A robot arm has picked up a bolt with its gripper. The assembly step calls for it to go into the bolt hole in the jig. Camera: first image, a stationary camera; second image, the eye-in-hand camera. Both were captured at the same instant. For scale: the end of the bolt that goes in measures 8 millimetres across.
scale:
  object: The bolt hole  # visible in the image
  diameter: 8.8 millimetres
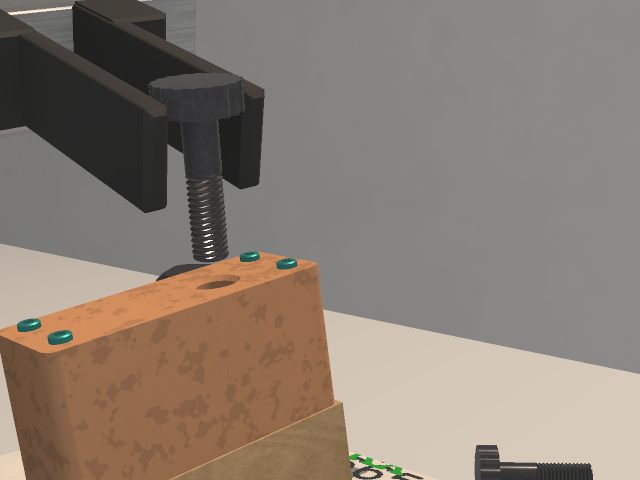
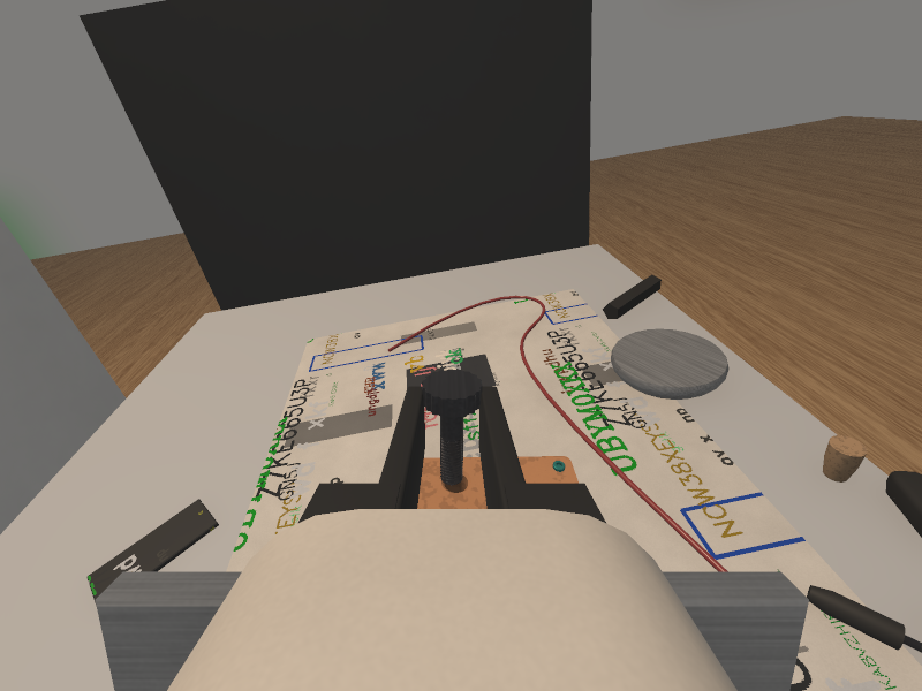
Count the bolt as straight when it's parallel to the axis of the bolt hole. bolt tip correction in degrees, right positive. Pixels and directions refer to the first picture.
3
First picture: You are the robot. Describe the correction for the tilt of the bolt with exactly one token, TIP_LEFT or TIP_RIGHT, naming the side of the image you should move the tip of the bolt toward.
TIP_RIGHT
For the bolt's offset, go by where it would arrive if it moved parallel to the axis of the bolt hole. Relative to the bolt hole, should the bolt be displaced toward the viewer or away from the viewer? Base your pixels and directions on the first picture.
Toward the viewer
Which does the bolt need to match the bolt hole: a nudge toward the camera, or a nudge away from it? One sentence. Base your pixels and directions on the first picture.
It needs a nudge toward the camera.
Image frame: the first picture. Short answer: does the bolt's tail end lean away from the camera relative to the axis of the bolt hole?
No
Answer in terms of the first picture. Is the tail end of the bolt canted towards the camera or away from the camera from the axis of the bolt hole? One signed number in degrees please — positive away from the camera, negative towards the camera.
-6
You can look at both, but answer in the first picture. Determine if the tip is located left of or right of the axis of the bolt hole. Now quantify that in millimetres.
0 mm
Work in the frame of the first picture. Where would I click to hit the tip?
(210, 256)
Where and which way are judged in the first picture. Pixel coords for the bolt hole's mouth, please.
(214, 281)
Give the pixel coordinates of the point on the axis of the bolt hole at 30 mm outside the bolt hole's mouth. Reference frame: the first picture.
(194, 143)
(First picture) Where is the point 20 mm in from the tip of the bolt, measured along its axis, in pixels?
(203, 166)
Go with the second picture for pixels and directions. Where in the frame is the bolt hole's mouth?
(456, 480)
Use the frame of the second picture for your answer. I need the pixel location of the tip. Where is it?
(451, 477)
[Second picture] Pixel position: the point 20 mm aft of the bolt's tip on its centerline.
(451, 430)
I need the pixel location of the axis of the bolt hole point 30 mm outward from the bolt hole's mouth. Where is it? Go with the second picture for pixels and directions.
(456, 418)
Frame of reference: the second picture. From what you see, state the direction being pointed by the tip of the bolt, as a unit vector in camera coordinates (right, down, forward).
[0.00, 0.92, 0.39]
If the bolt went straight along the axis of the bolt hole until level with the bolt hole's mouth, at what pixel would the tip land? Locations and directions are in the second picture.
(451, 487)
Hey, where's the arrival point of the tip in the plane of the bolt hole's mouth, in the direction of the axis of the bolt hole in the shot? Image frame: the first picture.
(214, 278)
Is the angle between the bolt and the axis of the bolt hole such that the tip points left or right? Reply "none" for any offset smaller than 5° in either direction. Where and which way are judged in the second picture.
none
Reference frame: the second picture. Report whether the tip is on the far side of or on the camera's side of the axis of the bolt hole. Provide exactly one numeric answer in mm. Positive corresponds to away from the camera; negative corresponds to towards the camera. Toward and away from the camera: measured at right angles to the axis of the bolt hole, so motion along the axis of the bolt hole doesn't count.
-3
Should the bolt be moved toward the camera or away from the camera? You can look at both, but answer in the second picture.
away from the camera
